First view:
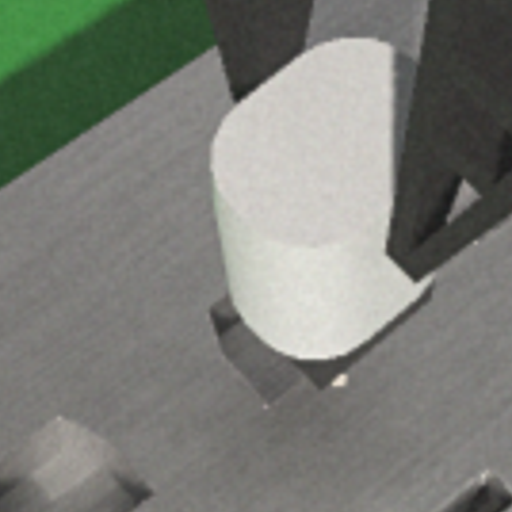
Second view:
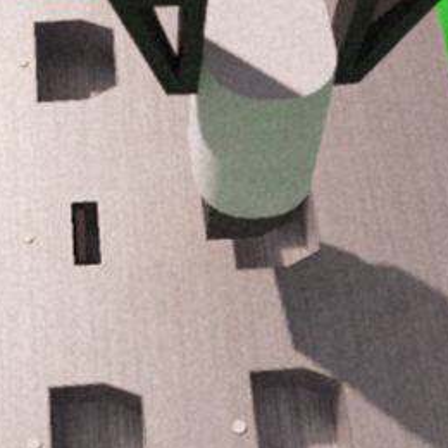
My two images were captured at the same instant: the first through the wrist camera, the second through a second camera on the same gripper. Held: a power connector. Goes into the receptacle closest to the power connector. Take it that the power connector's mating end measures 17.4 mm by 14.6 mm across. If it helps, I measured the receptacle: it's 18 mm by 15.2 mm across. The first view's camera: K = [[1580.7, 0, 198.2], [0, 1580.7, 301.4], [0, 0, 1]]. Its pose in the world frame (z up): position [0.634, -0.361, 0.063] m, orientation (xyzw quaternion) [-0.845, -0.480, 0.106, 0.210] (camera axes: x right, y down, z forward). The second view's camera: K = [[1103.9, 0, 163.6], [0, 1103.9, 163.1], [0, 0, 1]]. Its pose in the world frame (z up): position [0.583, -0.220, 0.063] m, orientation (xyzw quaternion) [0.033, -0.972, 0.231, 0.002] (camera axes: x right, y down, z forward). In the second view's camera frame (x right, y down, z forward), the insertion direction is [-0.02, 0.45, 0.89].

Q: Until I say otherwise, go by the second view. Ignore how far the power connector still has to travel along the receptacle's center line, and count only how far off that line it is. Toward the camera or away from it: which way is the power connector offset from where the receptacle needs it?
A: Toward
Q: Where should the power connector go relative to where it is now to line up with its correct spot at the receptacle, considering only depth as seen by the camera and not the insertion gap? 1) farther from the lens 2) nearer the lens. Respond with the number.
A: 1
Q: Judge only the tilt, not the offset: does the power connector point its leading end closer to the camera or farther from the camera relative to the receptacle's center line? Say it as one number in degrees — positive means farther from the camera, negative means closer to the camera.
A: -8
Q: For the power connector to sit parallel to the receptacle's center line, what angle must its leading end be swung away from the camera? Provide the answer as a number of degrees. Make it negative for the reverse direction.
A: 8
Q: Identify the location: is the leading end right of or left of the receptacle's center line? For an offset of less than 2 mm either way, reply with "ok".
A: Left
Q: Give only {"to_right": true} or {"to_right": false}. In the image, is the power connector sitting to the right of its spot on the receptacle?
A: {"to_right": false}
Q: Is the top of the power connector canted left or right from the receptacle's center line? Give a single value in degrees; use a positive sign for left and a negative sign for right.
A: 2
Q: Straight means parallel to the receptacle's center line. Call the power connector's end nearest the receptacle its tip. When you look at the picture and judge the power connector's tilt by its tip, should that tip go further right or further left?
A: The tip should go further left.
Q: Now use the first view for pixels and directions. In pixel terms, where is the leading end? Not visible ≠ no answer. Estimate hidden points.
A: [335, 303]
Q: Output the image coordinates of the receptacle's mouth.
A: [283, 321]
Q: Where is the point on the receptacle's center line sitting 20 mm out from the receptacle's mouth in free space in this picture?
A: [295, 245]
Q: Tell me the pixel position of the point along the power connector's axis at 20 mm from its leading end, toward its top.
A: [333, 232]
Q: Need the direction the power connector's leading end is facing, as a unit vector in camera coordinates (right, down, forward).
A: [0.09, 0.38, 0.92]
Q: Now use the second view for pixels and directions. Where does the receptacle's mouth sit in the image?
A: [273, 219]
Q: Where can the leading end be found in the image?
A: [243, 194]
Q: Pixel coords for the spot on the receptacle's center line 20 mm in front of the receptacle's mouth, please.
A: [286, 170]
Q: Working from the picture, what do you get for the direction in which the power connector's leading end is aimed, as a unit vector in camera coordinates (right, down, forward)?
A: [-0.02, 0.57, 0.82]
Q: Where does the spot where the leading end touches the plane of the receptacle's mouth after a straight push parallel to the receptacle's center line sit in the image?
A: [237, 227]
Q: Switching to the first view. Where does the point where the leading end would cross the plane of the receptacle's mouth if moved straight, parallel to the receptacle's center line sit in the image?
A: [324, 353]
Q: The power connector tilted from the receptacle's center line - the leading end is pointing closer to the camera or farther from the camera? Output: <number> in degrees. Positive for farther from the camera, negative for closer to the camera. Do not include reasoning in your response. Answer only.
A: 6
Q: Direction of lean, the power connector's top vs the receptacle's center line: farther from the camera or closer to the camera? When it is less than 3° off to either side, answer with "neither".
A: Closer
